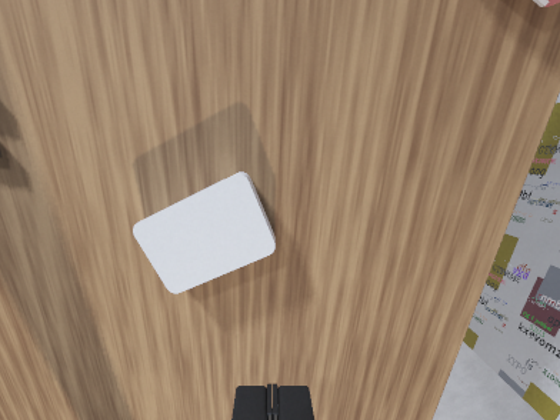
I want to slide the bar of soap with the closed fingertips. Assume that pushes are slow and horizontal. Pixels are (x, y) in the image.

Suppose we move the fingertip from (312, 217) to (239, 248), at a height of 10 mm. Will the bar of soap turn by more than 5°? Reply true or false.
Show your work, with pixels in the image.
In the image, it goes mostly left.
The center of mass is at (207, 235).
The push's line passes below the center of mass.
Pushing left, below the center of mass, turns it clockwise.
Answer: true
